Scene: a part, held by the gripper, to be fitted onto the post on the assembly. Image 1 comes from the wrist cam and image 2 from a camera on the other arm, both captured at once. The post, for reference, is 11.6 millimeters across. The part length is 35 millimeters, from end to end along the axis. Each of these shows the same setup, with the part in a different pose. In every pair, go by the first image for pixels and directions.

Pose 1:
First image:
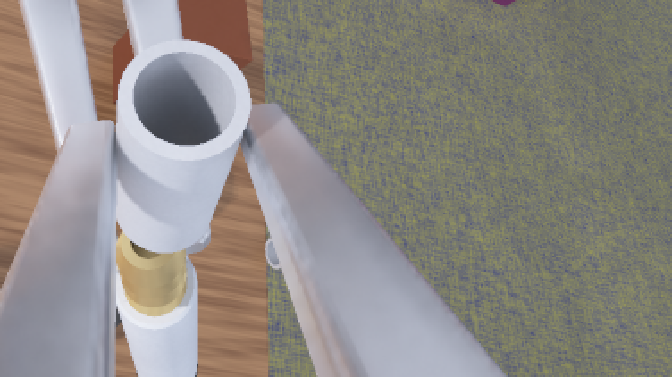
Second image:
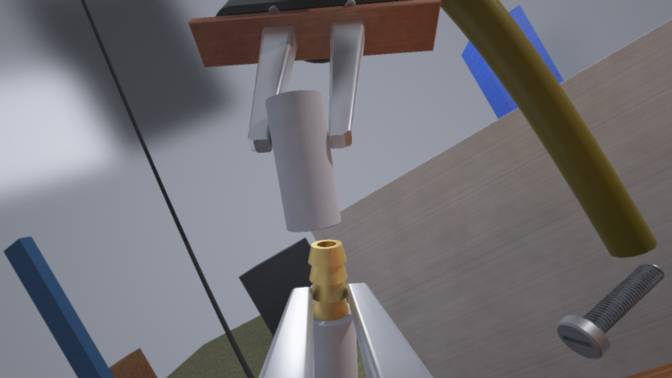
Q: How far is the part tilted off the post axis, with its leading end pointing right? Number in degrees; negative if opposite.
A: -6
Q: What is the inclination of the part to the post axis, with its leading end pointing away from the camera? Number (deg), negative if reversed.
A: 4
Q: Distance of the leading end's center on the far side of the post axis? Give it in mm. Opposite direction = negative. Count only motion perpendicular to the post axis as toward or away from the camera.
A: 3
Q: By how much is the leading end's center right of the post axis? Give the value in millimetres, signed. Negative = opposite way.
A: 3

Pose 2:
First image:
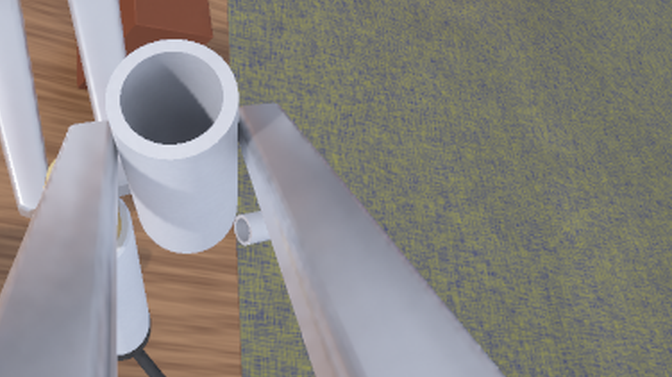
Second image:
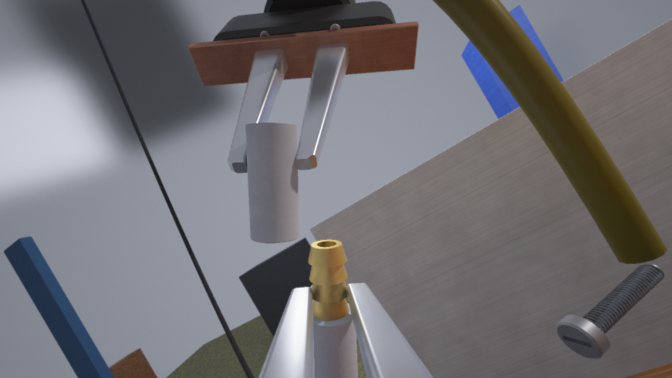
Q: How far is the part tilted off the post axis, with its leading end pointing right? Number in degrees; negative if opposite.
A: 3
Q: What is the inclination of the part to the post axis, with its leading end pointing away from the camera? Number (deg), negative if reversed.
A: 2
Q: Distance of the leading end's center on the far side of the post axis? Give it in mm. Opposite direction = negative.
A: -8
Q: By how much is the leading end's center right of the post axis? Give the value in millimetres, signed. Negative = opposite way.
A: 17

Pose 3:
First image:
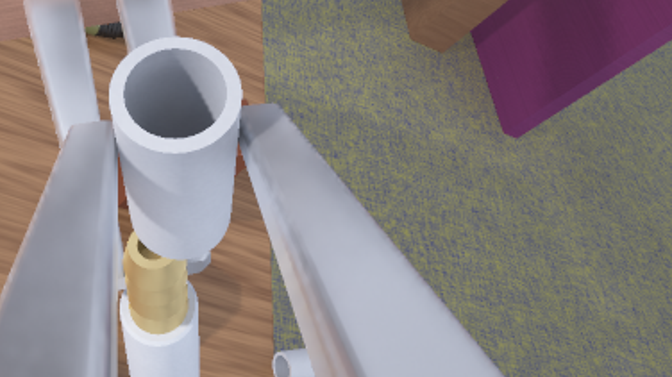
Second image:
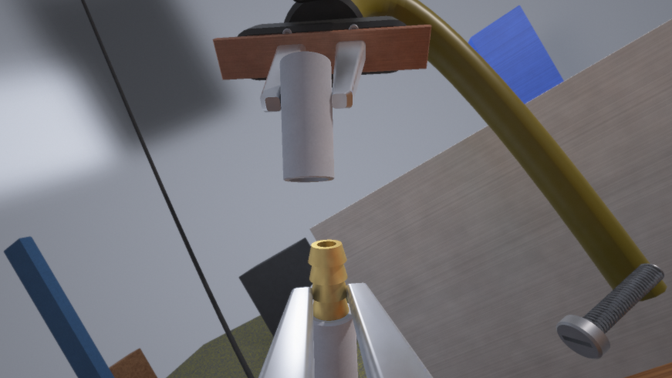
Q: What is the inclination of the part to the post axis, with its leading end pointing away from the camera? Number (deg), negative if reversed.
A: 11
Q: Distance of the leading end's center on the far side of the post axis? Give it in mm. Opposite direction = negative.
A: -5
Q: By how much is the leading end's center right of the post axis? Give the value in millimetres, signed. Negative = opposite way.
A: 5

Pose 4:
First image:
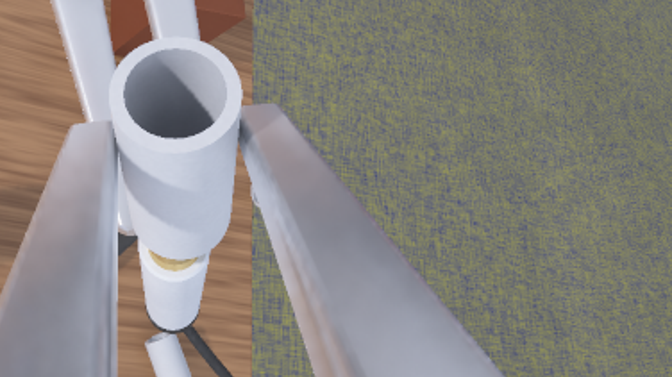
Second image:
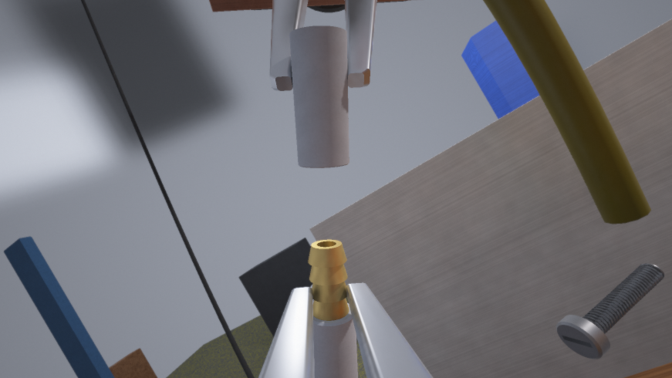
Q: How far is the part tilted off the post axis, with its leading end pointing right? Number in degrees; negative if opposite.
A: 2
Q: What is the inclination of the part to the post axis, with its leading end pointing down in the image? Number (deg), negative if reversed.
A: 5
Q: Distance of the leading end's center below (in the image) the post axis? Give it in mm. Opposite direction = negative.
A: 6
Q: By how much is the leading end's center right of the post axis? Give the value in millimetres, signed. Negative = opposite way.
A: 1

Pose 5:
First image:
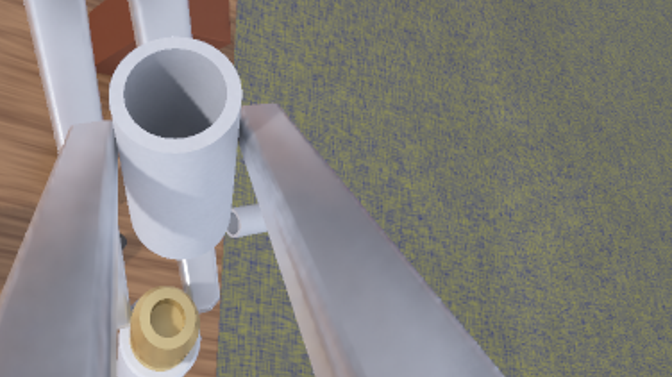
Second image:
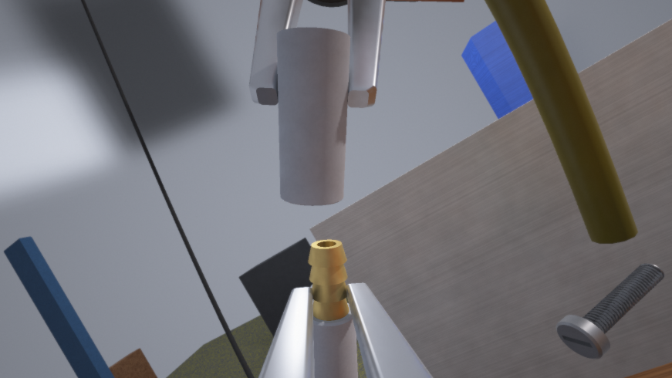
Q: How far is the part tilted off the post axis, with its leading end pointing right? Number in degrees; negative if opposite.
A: 6
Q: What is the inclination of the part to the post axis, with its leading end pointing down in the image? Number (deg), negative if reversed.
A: 6
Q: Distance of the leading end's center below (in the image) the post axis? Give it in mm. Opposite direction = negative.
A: -13
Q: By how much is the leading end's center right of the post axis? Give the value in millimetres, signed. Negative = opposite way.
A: 1
